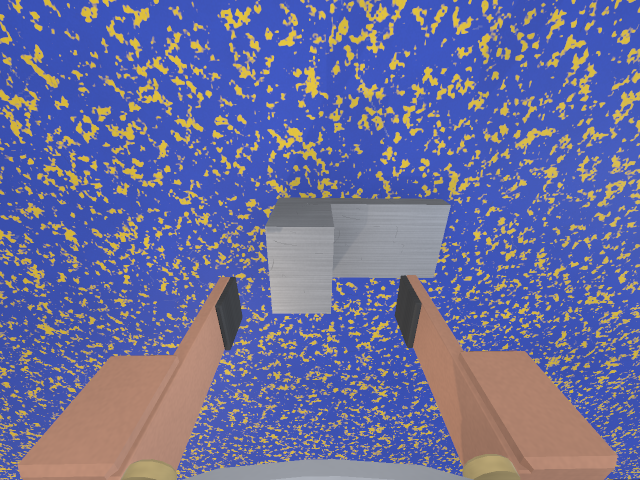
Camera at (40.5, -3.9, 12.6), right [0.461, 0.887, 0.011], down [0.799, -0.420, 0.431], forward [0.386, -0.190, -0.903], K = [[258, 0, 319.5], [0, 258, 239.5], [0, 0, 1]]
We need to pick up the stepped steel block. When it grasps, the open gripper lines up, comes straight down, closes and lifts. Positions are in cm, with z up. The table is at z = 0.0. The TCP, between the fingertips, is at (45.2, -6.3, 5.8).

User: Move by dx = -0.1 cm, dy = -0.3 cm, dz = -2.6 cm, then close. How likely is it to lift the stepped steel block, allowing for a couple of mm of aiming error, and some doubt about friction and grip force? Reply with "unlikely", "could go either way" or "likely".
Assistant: likely

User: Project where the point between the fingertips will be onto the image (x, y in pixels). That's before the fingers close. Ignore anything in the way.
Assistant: (311, 258)

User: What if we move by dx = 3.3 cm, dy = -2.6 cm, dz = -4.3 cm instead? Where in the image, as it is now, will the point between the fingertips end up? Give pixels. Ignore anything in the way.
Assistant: (303, 307)

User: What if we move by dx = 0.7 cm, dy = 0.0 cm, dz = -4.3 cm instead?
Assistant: (324, 251)

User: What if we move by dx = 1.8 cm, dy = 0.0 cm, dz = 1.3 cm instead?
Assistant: (346, 365)

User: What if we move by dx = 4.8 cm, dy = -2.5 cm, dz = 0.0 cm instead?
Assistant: (319, 400)

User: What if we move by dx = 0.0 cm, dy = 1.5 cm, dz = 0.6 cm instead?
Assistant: (363, 289)

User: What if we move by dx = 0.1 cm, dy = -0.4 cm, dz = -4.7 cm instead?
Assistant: (312, 242)

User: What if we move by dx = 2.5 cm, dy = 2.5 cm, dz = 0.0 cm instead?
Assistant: (415, 321)
